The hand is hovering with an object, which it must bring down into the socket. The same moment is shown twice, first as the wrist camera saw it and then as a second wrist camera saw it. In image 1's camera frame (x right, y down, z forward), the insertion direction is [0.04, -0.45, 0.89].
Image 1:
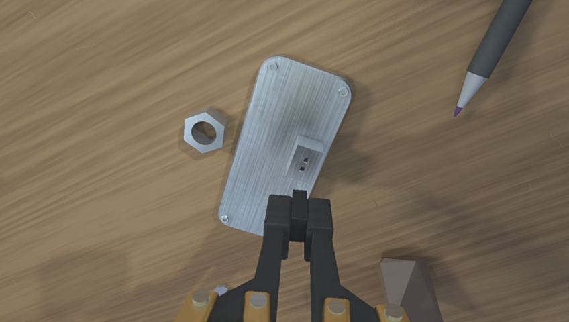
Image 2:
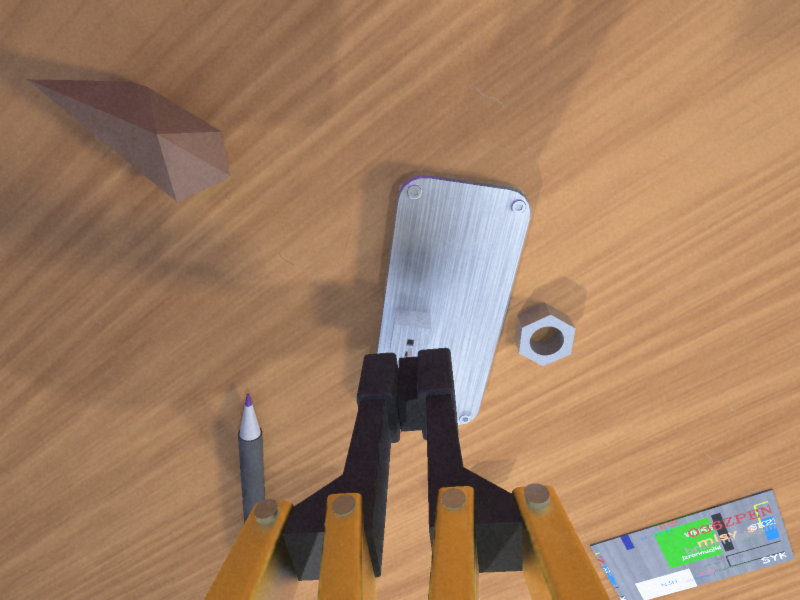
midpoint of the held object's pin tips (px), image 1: (299, 190)
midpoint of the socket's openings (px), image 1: (304, 164)
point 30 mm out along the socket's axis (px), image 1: (303, 199)
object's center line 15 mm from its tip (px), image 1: (298, 209)
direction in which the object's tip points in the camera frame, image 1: [0.04, -0.45, 0.89]
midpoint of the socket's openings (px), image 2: (409, 348)
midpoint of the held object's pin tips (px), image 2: (411, 356)
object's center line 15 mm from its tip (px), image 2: (410, 385)
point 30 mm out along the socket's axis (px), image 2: (407, 402)
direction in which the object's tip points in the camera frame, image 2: [0.04, -0.45, 0.89]
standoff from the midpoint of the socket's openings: 14 mm
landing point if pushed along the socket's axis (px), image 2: (411, 334)
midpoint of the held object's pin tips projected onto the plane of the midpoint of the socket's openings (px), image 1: (299, 175)
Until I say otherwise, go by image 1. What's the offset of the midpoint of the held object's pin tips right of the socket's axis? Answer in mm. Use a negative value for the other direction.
-2
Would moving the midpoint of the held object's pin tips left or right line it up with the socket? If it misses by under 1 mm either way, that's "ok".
right
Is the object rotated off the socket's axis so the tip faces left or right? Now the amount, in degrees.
0.0°
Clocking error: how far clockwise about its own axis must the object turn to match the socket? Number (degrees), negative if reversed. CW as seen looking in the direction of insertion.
14.8
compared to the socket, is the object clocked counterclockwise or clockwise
counterclockwise
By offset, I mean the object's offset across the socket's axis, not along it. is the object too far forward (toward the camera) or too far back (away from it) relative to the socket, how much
too far back, 6 mm
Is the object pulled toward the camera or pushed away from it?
pushed
